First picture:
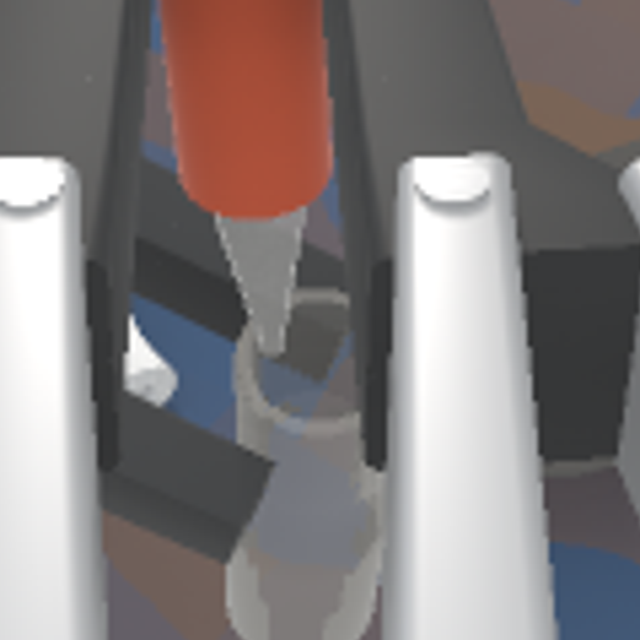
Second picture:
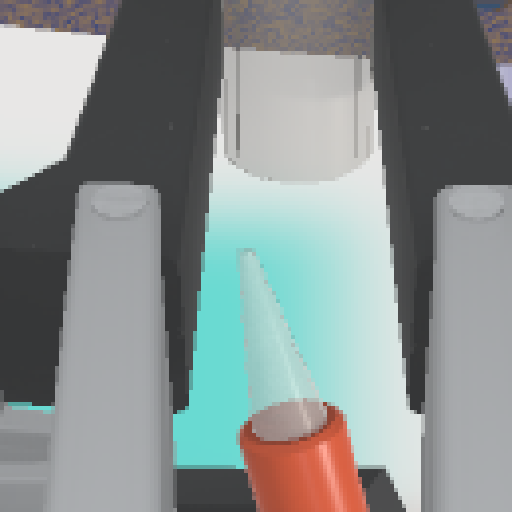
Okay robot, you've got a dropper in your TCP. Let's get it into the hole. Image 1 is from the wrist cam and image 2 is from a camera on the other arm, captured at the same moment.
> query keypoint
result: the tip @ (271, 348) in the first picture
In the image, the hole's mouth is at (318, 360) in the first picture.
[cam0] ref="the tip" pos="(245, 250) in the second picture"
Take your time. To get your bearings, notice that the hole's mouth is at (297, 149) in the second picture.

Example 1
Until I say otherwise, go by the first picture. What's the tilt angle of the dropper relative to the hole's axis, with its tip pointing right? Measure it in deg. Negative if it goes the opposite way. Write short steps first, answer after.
Tip at (271, 348)
30 mm back along its center line: (254, 154)
If it were straight, that would be at (274, 217)
The difference has a component of 24.5 px left
At about 10.46 px/mm, that's 24.5 / 10.46 = 2.3 mm
Its rear end leans asin(2.3 / 30) = 4° that way, so its tip points right
So: +4
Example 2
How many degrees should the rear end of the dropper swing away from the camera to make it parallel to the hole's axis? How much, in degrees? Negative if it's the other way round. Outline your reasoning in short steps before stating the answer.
Tip at (271, 348)
30 mm back along its center line: (254, 154)
If it were straight, that would be at (274, 217)
The difference has a component of 68.4 px farther from the camera
At about 8.89 px/mm, that's 68.4 / 8.89 = 7.7 mm
Its rear end leans asin(7.7 / 30) = 15° that way, so its tip points closer to the camera
So: -15
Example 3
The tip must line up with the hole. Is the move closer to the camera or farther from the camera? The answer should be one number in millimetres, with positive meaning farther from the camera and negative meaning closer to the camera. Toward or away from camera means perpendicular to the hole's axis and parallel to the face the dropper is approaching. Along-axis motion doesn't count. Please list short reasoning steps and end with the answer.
The first picture: tip at (271, 348), hole at (318, 360)
The second picture: tip at (245, 250), hole at (297, 149)
Let g be the gap along the axis, d the offset away from the first picture's camera, and s the offset to the right in the first picture
s ≈ -5.2 mm
In the first picture it looks 0.9 mm out along the axis: 0.41 g + 0.91 d + 0.03 s = 0.9
In the second picture it looks 13.9 mm out along the axis: 0.89 g + 0.18 d - 0.43 s = 13.9
Solving: g = 14.2 mm, d = -5.2 mm
So: +5.2
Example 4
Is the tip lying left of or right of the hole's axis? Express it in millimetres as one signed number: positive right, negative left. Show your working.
Tip at (271, 348), hole at (318, 360)
Gap along the axis ≈ 14.2 mm
Pushed straight in, it lands at (270, 398)
Its miss has a component of 45.7 px left
Scale that way ≈ 8.74 px/mm
Offset = 45.7 / 8.74 = 5.2 mm
So: -5.2
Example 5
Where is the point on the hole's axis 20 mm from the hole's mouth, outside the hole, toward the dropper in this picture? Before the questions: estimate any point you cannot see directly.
(324, 284)
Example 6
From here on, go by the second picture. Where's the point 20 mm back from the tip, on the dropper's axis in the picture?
(277, 377)
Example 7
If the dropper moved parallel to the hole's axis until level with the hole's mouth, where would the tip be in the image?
(244, 159)
